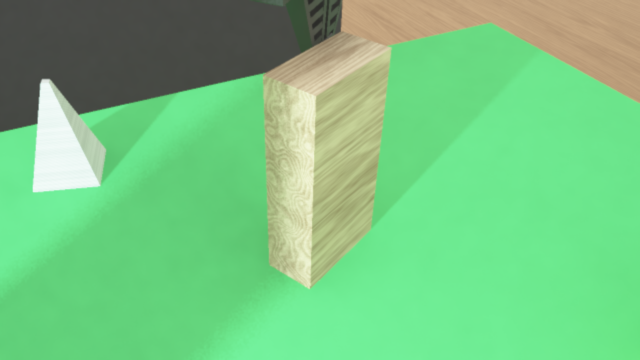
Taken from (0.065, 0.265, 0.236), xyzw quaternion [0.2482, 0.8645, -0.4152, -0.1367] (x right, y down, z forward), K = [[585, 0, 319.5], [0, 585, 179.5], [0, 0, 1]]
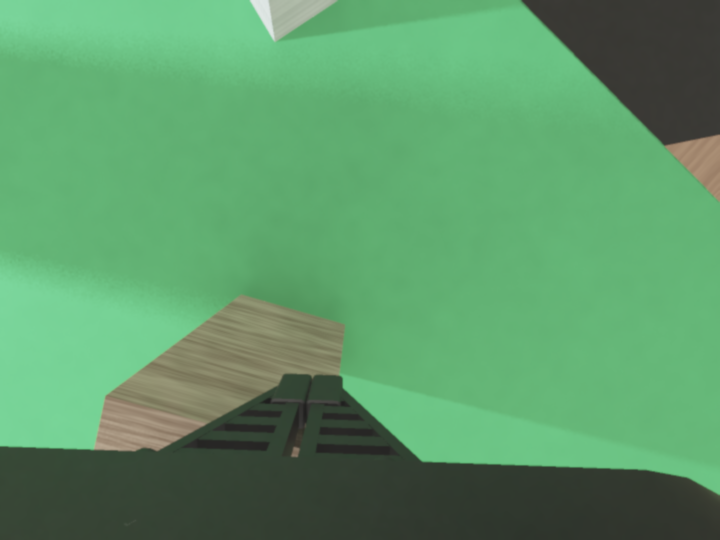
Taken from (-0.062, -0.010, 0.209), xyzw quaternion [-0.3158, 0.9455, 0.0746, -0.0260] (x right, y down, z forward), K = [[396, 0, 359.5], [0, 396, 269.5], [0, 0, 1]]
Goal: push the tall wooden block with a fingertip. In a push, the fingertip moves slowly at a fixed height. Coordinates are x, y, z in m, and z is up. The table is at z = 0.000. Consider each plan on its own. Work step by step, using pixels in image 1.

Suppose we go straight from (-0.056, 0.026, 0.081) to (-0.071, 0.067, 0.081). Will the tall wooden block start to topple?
Center of mass: (325, 164)
Path: (257, 96) to (325, 125)
The push is 0.081 m up, and the edge of the base is 0.014 m past the center of mass.
Tipping takes table friction over about 0.2, and most tables have more.
Answer: Yes.

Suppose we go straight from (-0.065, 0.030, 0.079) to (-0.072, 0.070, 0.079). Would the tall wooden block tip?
Center of mass: (325, 164)
Path: (275, 99) to (329, 131)
The push is 0.079 m up, and the edge of the base is 0.015 m past the center of mass.
Tipping takes table friction over about 0.2, and most tables have more.
Answer: Yes.
